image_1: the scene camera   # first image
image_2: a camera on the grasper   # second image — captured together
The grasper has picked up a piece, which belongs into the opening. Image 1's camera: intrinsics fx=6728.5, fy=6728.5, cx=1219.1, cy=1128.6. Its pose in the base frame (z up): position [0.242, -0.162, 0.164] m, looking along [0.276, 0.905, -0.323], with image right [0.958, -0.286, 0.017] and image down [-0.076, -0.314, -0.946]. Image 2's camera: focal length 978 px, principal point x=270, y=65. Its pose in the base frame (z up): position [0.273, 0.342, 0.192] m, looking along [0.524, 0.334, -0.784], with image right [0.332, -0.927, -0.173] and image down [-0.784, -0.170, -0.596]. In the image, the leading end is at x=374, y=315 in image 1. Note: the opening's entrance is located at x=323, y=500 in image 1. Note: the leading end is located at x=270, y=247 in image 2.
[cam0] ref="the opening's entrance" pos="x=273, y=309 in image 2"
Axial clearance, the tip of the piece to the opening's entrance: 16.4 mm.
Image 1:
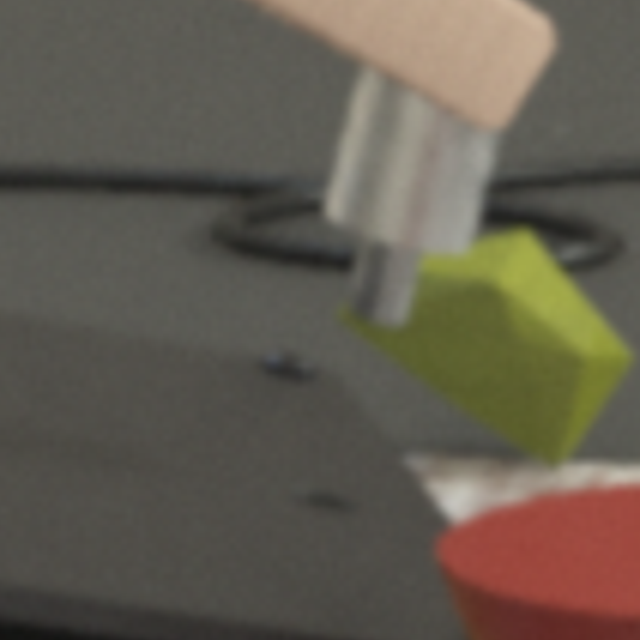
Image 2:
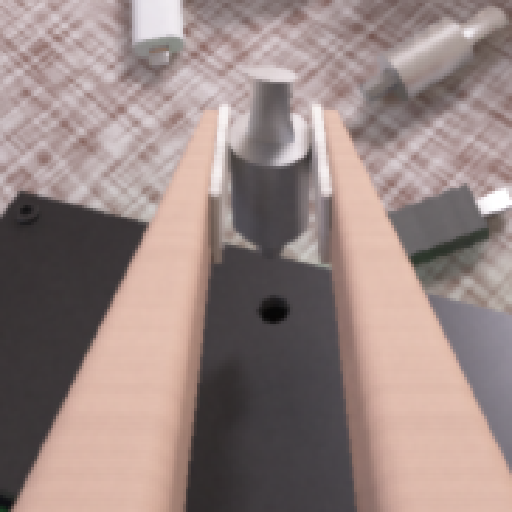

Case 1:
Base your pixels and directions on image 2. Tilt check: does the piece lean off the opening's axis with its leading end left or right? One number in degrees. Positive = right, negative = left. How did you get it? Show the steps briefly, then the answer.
Leading end at x=270, y=247
30 mm back along its center line: x=270, y=118
If it were straight, that would be at x=251, y=119
The difference has a component of 18.9 px right
At about 6.76 px/mm, that's 18.9 / 6.76 = 2.8 mm
Its rear end leans asin(2.8 / 30) = 5° that way, so its leading end points left
Final answer: -5
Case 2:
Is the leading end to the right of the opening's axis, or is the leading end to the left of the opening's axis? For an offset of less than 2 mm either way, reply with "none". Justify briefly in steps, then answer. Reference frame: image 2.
Leading end at x=270, y=247, opening at x=273, y=309
Gap along the axis ≈ 16.4 mm
Pushed straight in, it lands at x=279, y=306
Its miss has a component of 6.2 px right
Scale that way ≈ 5.6 px/mm
Offset = 6.2 / 5.6 = 1.1 mm
Final answer: none
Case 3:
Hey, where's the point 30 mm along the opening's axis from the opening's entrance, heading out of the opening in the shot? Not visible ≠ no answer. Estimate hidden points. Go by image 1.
x=393, y=154
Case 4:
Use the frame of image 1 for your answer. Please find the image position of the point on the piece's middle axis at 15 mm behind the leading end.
x=418, y=146
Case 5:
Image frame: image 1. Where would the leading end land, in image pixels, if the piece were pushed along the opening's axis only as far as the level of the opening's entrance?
x=336, y=504
